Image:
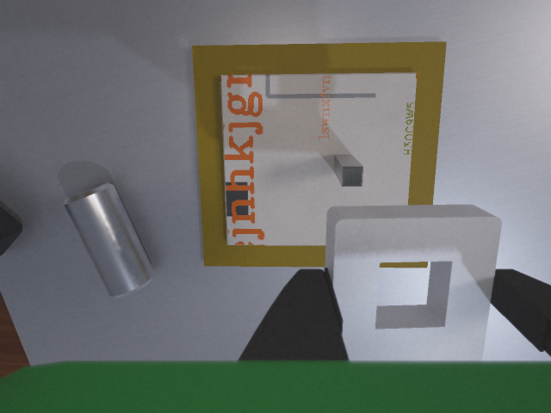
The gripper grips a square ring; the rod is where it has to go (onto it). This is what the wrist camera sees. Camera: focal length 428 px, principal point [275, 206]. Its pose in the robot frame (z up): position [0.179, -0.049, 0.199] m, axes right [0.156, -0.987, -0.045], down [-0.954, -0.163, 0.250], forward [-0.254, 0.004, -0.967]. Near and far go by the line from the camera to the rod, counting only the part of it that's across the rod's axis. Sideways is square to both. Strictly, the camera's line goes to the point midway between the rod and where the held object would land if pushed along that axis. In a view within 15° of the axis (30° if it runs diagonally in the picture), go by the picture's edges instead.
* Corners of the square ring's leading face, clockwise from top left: [326, 206], [477, 203], [460, 338], [322, 342]
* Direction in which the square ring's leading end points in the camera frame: [-0.06, -0.26, 0.96]

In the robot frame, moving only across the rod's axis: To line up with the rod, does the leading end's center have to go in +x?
Yes
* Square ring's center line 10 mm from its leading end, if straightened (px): [406, 292]
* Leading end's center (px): [397, 275]

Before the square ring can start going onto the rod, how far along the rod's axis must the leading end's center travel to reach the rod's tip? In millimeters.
Hard to tell when looking along the axis: roughly 35 to 52 mm. A look from the side would settle it.
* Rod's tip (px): [352, 177]

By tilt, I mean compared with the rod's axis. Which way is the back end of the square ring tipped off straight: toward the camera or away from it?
The back end is tipped away from the camera.

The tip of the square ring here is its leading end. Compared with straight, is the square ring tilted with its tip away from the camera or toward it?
It's tilted with its tip toward the camera.
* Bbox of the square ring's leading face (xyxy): [322, 203, 477, 342]

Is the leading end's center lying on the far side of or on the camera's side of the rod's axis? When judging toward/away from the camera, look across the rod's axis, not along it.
Far side

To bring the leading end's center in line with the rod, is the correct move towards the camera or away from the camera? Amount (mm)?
Towards, 19.3 mm

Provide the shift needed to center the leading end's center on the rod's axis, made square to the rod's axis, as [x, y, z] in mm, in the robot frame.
[17.2, 9.7, 0.0]
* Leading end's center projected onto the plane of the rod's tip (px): [369, 226]
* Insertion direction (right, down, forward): [0.05, -0.25, 0.97]
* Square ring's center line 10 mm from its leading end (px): [410, 292]

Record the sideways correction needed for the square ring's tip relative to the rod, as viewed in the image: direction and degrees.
Right, 5°

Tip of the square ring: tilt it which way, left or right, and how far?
5° to the right

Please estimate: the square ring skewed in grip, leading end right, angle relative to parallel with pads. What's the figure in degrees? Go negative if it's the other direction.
-3

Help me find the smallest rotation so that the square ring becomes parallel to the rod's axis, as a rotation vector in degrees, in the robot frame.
[-6, 0, 0]

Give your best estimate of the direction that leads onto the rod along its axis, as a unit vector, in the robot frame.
[0.00, 0.00, -1.00]
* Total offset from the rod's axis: 19.8 mm
